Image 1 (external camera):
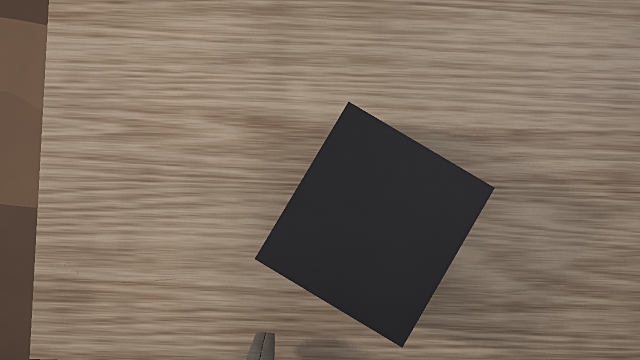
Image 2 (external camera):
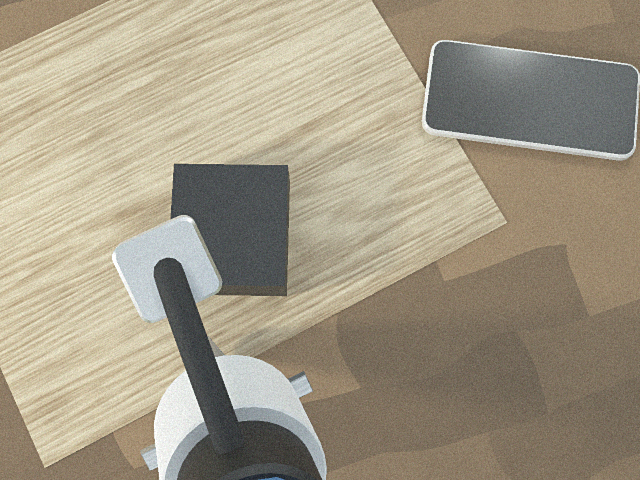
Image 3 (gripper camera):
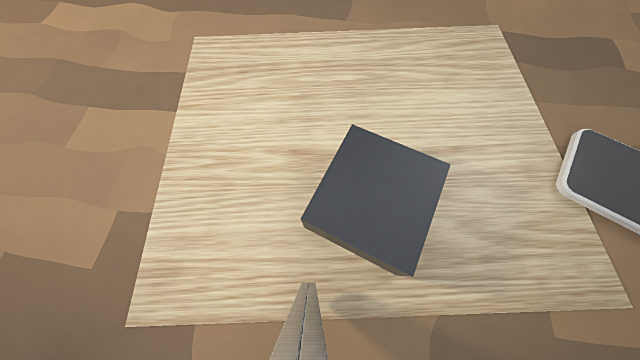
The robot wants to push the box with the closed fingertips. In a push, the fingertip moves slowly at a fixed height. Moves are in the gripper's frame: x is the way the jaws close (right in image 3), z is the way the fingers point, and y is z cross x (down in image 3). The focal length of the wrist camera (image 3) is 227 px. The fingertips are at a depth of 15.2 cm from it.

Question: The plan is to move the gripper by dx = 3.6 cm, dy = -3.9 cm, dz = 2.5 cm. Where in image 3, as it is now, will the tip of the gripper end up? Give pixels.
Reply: (358, 222)

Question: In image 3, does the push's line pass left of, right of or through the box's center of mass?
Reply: Through it

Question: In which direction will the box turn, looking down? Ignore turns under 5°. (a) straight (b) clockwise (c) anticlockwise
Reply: a
